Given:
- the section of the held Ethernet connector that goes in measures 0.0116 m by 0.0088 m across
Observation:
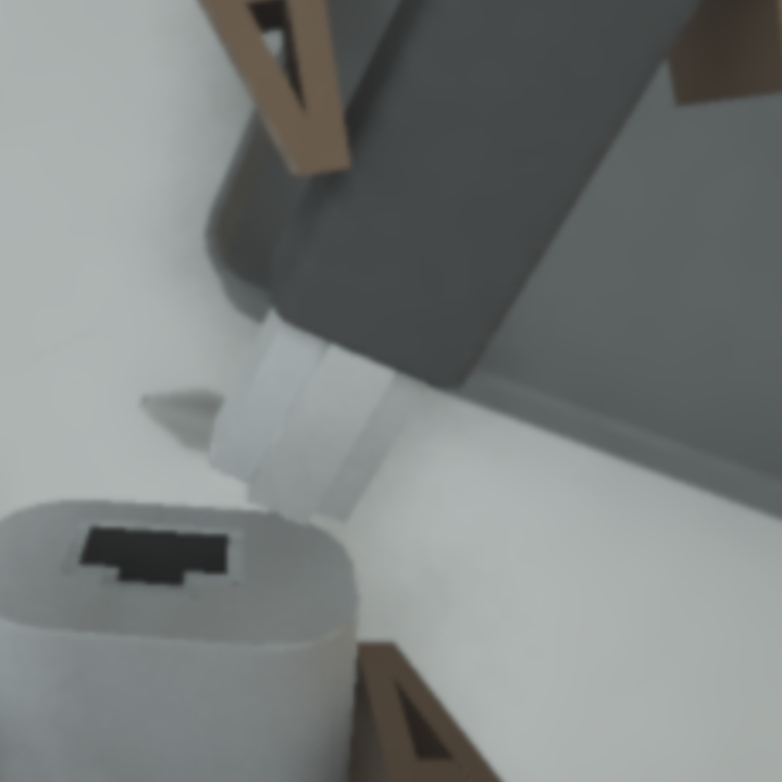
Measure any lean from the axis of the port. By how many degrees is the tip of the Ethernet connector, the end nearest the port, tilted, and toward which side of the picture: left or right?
21° to the left

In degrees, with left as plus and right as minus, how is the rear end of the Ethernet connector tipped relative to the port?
-21°

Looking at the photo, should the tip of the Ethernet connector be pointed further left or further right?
It should be pointed further right.

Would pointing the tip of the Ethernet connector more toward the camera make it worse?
No

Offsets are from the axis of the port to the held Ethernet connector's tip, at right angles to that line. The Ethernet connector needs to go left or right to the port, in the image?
Left

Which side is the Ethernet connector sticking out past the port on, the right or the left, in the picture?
right
